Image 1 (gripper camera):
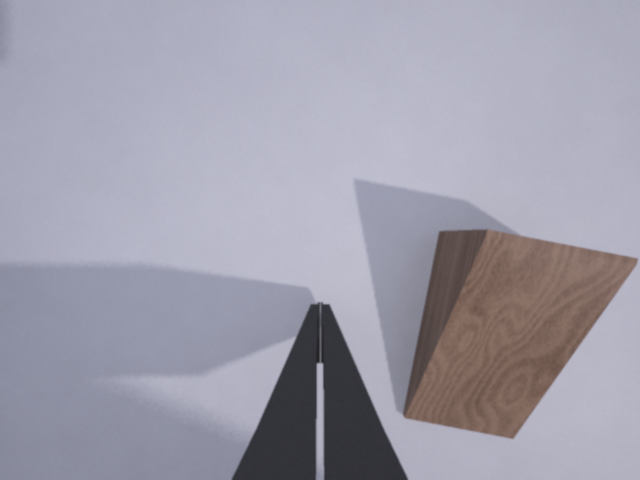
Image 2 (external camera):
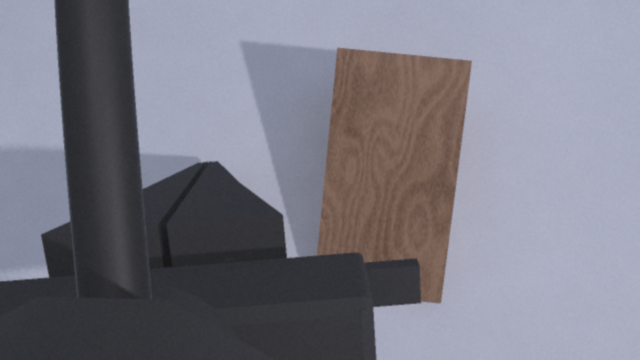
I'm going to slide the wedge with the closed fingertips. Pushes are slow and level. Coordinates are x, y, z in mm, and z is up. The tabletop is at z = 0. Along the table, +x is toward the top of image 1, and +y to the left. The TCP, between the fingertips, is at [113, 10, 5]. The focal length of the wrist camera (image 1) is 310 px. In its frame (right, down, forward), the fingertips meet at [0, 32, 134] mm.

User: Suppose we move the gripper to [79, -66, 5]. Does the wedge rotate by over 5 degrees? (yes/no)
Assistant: yes

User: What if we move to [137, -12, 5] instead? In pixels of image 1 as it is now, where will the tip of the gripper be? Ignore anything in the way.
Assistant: [371, 256]

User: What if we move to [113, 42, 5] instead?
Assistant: [244, 314]
